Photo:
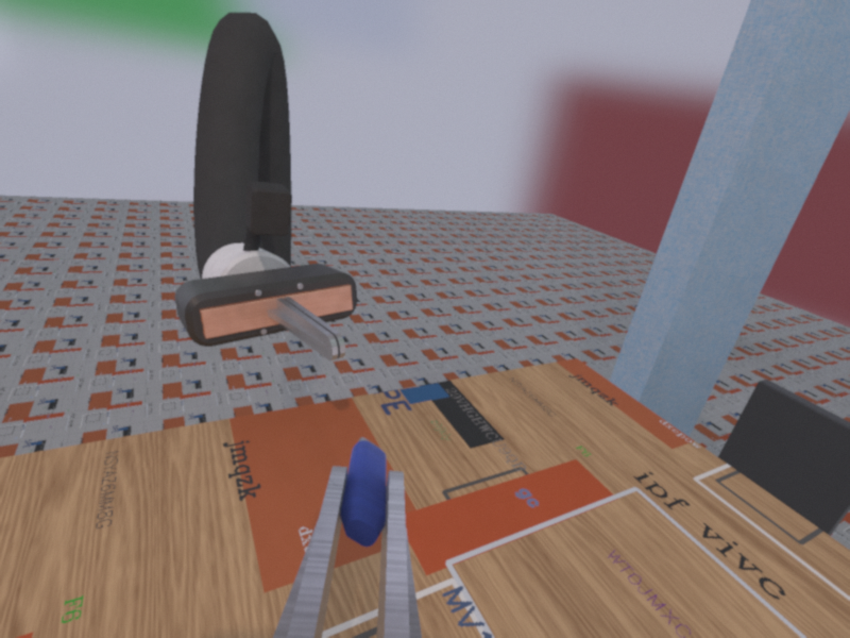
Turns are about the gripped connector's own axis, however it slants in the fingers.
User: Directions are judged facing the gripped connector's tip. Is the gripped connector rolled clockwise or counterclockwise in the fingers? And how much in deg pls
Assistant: Counterclockwise, 29°
